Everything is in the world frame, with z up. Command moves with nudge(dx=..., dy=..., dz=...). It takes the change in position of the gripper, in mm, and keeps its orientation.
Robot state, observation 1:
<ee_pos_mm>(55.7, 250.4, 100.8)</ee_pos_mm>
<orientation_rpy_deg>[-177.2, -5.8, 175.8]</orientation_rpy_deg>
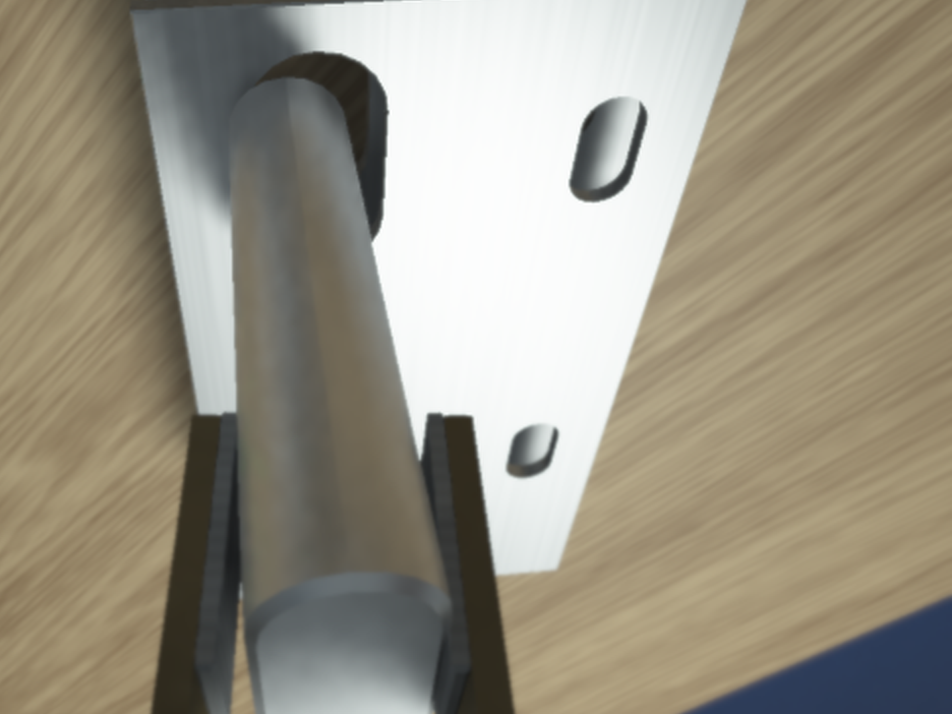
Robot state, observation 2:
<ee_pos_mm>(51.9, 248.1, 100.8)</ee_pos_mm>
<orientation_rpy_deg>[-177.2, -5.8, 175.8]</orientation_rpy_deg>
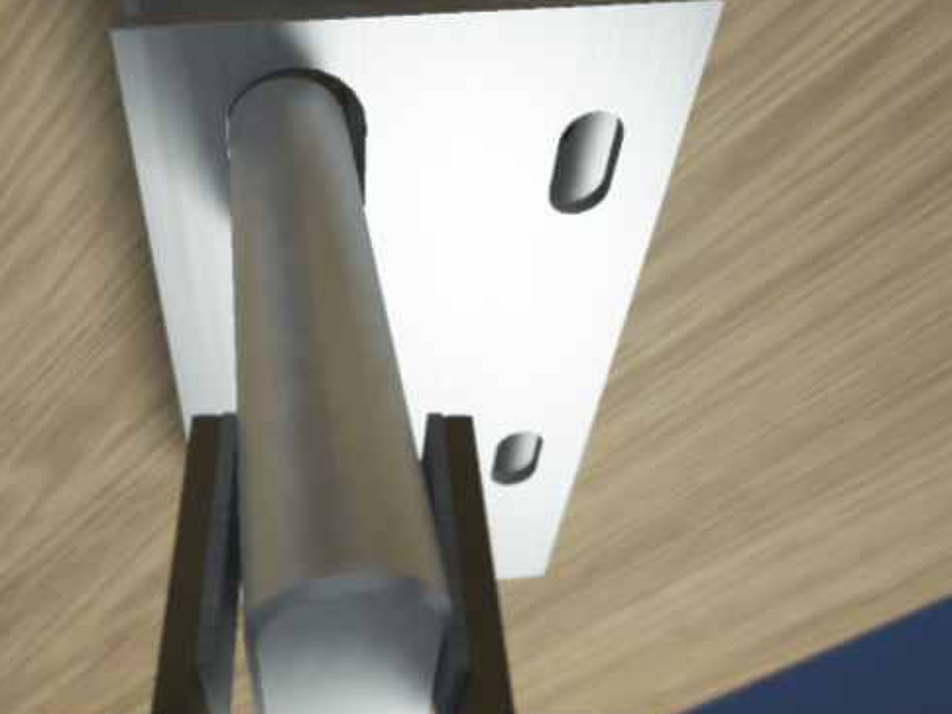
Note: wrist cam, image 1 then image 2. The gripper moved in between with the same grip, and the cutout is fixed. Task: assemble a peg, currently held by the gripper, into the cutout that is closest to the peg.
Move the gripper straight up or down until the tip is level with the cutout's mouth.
nudge(dx=0.0, dy=0.0, dz=-0.2)
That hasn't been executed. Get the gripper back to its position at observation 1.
nudge(dx=3.8, dy=2.3, dz=0.0)
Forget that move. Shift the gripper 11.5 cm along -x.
nudge(dx=-115.0, dy=0.0, dz=0.0)
